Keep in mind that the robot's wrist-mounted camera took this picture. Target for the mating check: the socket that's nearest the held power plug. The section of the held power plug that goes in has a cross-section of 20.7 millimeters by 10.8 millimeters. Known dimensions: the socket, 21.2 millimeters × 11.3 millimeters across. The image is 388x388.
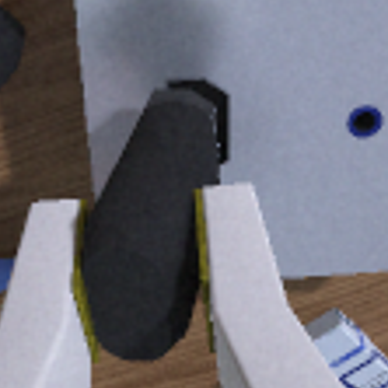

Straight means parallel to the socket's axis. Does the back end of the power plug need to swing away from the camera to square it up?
Yes
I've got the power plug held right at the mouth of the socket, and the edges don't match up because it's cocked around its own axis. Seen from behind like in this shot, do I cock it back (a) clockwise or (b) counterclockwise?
a
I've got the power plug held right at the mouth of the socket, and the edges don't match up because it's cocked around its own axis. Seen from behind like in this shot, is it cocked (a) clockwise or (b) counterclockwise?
b
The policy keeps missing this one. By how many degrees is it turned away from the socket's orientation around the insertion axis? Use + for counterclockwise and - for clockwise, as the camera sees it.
3°
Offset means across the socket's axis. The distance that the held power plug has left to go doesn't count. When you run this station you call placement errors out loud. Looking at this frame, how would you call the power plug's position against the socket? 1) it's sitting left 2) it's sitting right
1
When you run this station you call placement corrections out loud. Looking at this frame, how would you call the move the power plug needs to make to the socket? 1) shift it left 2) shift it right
2
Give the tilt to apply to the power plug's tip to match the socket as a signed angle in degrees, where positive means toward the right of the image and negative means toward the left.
-11°
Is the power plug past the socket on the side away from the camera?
No
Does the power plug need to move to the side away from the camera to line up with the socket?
Yes
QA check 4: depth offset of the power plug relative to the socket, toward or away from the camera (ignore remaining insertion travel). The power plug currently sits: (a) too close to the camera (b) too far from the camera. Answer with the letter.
a
